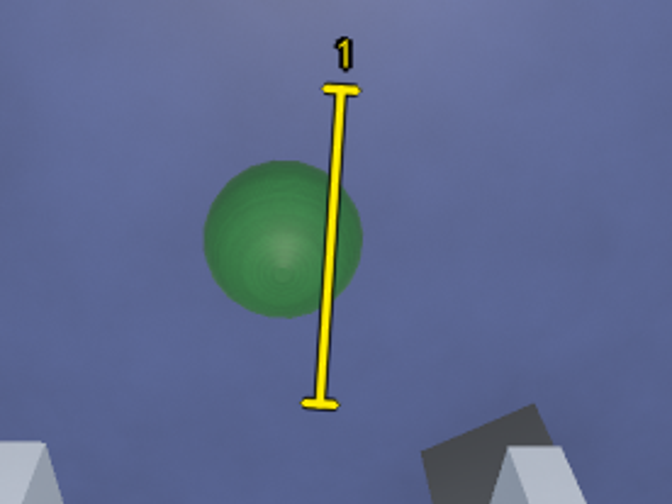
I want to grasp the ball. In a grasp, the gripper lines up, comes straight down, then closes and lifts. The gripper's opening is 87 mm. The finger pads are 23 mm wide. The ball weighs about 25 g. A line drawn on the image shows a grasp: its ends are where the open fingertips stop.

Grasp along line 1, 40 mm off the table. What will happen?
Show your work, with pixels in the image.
Open fingertips: (319, 403) and (341, 89)
Way in: clear.
The fingers overlap it by 3 mm from their tips.
They meet a corner or a slope.
That's too steep for friction to hold.
Answer: It slips out of the fingers as they lift.
